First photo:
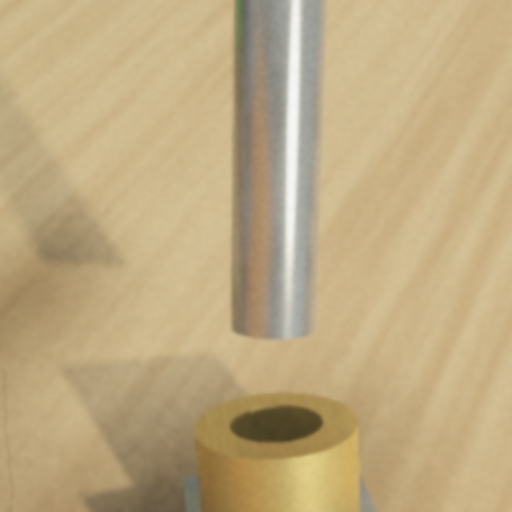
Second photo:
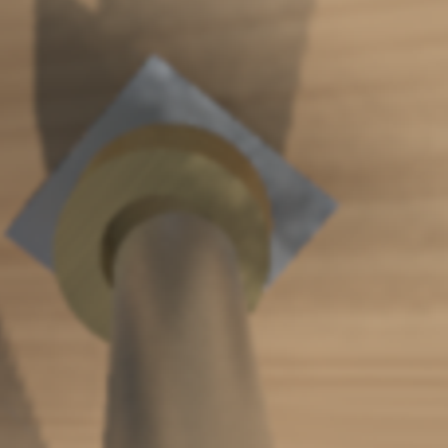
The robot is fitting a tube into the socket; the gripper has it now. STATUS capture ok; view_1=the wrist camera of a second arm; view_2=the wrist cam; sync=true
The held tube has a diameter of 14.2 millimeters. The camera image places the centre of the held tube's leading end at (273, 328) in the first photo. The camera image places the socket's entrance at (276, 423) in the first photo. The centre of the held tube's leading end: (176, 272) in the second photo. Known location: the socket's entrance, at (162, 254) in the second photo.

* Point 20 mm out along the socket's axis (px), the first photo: (270, 308)
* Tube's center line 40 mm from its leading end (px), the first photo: (278, 77)
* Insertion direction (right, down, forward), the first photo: [0.03, 0.95, 0.30]
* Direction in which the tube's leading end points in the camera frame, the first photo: [-0.03, 0.97, 0.24]
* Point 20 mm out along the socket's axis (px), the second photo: (148, 306)
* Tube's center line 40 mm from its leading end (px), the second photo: (185, 410)
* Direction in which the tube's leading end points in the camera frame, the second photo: [-0.08, -0.16, 0.98]
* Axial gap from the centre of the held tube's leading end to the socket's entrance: 15 mm
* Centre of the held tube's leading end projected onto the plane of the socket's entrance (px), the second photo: (185, 235)
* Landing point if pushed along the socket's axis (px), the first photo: (277, 413)
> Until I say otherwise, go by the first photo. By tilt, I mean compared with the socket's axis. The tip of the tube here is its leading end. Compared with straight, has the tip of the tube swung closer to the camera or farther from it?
closer
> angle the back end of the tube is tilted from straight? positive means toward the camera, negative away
-3°
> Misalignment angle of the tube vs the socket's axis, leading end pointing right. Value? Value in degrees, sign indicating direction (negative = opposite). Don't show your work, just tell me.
-4
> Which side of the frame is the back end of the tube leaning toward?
Right
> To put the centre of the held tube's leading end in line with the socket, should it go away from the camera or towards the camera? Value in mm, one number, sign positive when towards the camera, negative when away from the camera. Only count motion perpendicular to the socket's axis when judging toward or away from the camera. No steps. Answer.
4
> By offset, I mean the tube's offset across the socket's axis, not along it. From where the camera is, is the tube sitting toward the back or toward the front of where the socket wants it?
back
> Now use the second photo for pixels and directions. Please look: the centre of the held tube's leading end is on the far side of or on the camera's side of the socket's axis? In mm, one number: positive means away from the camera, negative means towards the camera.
-3
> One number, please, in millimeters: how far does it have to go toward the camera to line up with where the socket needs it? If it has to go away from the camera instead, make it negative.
-3 mm
